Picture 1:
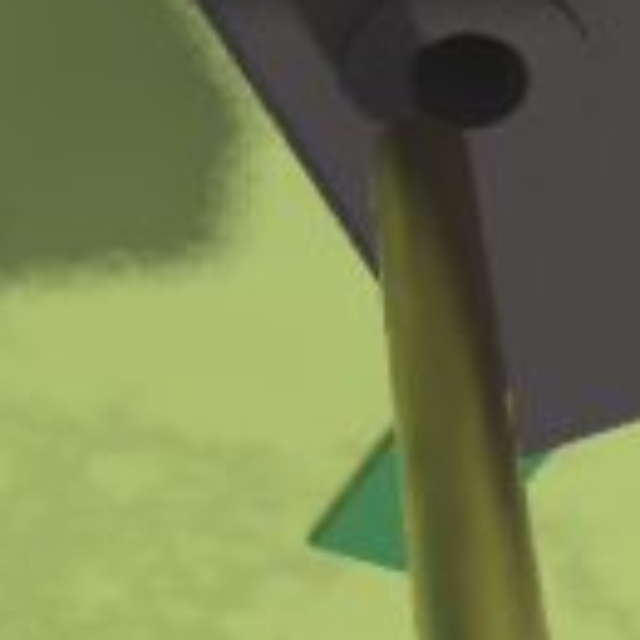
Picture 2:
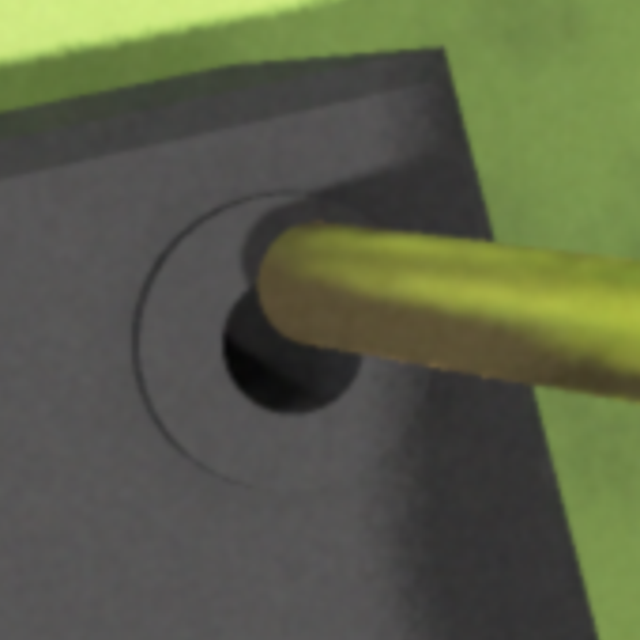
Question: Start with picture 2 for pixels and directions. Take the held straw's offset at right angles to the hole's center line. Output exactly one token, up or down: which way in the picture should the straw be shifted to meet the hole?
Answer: down
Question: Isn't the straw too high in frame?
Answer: Yes
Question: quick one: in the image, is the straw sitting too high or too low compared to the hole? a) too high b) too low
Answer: a
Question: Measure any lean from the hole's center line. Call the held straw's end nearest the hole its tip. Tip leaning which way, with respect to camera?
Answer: Toward the camera.
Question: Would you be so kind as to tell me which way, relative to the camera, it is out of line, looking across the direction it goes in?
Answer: Toward the camera
